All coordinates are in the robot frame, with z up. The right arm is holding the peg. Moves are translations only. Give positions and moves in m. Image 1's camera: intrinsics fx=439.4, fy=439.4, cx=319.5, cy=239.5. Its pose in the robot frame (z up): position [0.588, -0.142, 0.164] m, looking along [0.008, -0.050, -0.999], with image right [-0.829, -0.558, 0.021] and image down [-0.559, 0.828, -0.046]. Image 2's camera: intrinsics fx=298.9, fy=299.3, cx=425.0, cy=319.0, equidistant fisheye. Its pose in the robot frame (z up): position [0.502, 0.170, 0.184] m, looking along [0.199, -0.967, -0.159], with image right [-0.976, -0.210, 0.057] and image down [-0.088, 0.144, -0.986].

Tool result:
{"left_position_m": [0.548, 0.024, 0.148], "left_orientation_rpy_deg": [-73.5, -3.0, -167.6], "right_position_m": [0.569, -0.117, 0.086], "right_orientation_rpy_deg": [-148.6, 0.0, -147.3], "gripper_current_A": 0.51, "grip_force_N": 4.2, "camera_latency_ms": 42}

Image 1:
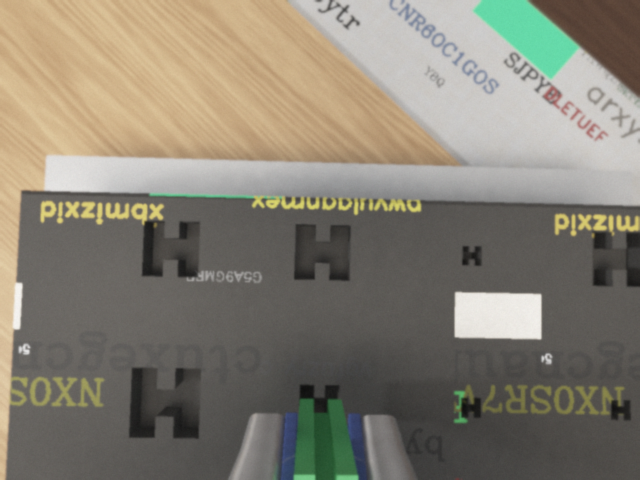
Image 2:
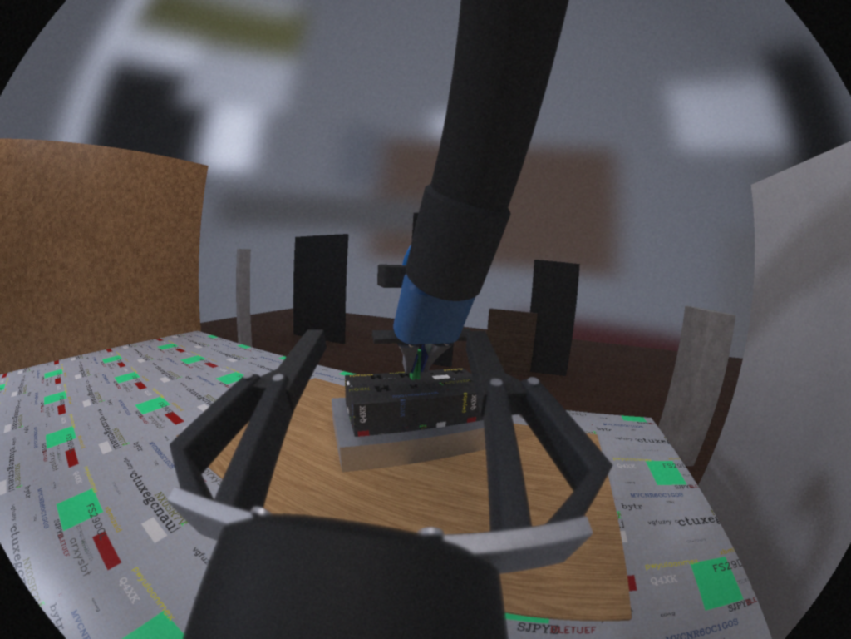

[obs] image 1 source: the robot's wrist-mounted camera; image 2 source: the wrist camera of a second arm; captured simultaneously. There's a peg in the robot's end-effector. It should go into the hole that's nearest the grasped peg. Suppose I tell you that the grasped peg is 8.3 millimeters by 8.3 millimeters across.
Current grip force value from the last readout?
4.2 N
